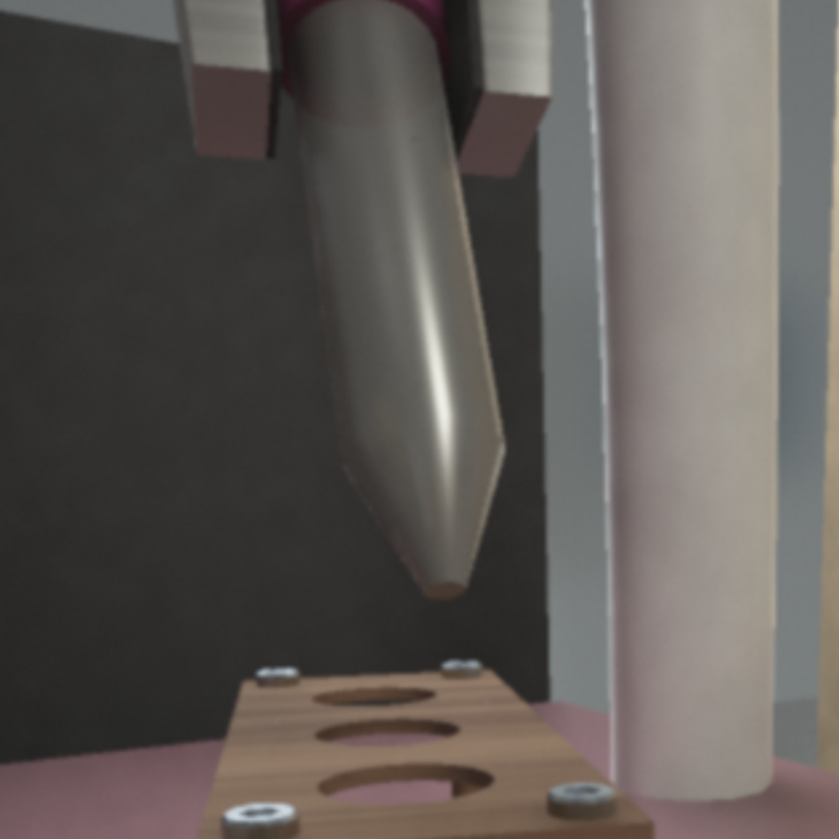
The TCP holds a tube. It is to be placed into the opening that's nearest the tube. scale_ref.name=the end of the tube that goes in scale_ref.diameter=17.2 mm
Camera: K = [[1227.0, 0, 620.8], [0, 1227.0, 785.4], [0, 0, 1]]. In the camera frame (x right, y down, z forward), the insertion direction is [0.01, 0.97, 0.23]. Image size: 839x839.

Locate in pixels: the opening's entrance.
(407, 782)
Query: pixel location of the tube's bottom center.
(445, 590)
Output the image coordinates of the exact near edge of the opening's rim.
(406, 803)
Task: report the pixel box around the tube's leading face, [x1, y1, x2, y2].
[424, 581, 465, 599]
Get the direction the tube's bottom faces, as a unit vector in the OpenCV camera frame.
[0.17, 0.96, -0.23]
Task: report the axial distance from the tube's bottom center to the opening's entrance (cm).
2.0
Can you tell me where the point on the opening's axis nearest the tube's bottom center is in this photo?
(397, 594)
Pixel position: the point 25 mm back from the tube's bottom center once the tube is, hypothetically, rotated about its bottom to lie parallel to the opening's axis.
(434, 337)
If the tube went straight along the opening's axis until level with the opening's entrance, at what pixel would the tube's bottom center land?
(452, 773)
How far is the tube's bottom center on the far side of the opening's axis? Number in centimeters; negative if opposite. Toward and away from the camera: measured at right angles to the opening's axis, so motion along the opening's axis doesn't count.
0.3
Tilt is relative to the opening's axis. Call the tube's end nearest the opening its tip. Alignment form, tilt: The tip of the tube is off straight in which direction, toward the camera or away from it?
The tip is off straight by 28° toward the camera.
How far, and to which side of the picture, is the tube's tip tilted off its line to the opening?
5° to the right
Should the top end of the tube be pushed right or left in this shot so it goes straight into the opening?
Right.
